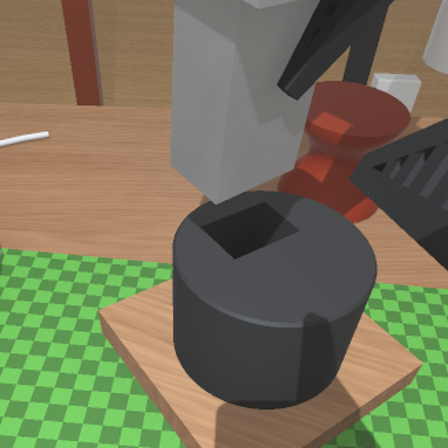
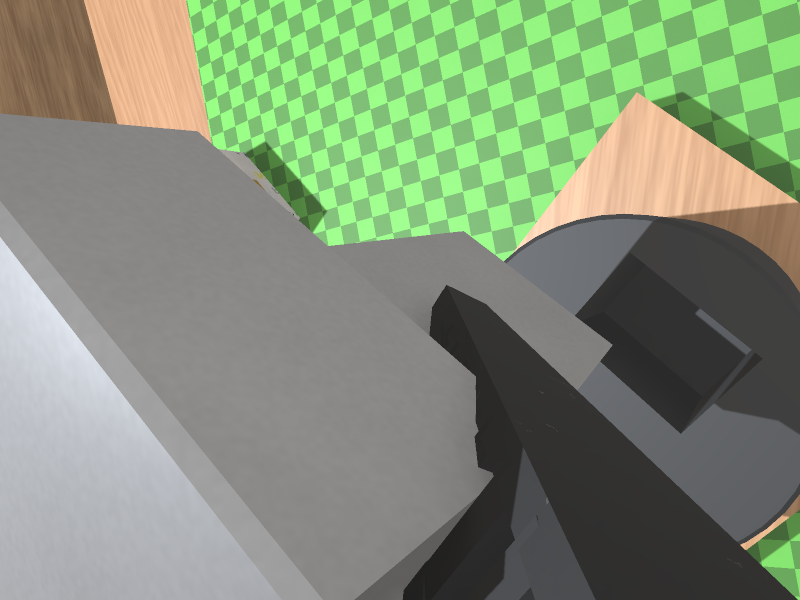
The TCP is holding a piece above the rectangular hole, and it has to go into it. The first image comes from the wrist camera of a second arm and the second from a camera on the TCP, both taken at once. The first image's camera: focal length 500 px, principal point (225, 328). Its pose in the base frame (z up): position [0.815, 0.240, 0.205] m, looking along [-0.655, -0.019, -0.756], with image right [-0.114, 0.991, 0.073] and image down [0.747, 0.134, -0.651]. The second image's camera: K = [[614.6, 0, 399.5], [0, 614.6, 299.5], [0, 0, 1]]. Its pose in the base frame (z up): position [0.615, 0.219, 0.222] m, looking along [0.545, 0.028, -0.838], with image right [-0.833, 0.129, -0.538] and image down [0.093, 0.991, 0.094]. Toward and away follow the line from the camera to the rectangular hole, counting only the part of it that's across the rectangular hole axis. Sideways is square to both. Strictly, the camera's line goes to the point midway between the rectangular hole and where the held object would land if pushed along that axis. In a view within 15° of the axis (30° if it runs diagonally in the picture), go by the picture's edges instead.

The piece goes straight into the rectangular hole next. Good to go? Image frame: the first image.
No. Tilt the piece's tail end 2.5 deg left and 3.4 deg farther from the camera, pivoting on its tip. Roll it 4.4 deg clockwise, as seen from its tail end. Move the piece 0.94 cm right and 1.95 cm farther from the camera. Then slide it straight in.
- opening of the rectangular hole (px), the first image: (250, 228)
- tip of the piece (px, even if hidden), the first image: (232, 170)
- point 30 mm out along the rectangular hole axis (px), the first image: (259, 165)
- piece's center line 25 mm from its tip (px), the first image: (242, 99)
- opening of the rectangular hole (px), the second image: (655, 342)
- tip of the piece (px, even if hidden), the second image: (503, 332)
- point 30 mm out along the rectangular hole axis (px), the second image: (624, 366)
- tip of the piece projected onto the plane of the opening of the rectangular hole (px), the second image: (565, 311)
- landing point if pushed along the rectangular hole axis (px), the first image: (224, 256)
